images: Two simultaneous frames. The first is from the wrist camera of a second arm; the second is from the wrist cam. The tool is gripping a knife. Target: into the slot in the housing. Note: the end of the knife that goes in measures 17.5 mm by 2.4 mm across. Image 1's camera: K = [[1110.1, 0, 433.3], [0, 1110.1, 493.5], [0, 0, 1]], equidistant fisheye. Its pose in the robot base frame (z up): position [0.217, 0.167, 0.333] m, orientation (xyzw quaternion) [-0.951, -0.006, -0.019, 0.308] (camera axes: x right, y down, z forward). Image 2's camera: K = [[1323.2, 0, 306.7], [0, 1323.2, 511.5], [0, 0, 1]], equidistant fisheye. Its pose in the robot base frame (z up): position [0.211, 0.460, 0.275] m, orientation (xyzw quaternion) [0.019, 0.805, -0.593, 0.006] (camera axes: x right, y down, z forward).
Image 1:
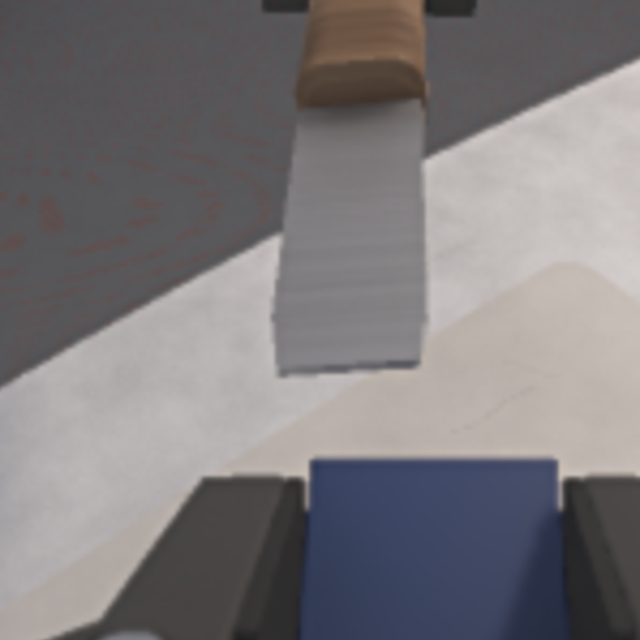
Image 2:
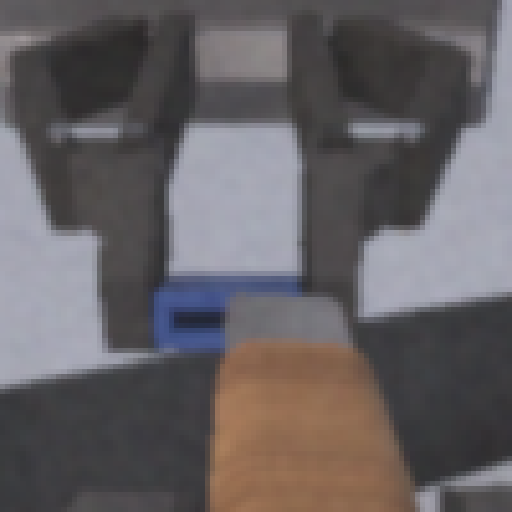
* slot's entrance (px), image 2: (227, 322)
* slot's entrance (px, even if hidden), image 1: (433, 483)
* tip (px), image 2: (282, 298)
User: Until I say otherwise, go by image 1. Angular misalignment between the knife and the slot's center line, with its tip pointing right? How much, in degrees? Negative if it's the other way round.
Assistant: +1
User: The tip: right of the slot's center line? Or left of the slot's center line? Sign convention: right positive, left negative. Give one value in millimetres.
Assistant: -9.5
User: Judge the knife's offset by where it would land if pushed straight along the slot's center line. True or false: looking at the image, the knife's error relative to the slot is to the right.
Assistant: False
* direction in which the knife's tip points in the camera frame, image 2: [-0.05, -0.37, 0.93]
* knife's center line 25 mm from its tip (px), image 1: (354, 230)
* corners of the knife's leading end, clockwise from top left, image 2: (235, 292), (329, 298), (329, 305), (234, 299)
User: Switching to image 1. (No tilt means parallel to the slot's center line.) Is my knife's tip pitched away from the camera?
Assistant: No.
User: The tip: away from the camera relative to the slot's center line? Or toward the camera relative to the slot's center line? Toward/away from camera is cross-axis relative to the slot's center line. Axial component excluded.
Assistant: toward
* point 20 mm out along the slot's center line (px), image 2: (223, 338)
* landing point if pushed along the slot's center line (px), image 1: (342, 453)
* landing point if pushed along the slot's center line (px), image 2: (282, 291)
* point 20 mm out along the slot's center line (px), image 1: (433, 341)
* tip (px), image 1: (347, 368)
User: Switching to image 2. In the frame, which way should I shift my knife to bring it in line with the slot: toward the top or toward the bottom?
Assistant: bottom
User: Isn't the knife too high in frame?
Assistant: Yes
